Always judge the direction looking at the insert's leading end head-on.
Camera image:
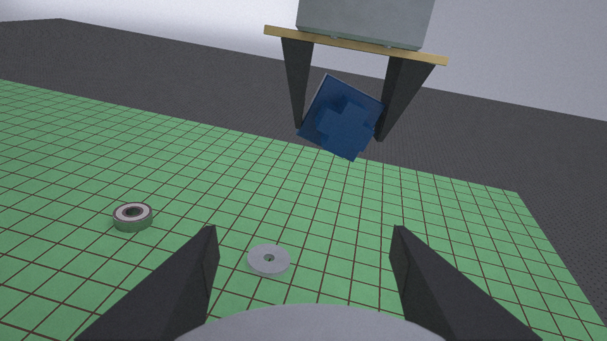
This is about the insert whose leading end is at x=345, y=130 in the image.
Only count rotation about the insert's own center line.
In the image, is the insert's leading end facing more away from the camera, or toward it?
toward
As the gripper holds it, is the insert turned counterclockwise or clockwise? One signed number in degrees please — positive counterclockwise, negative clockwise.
-17
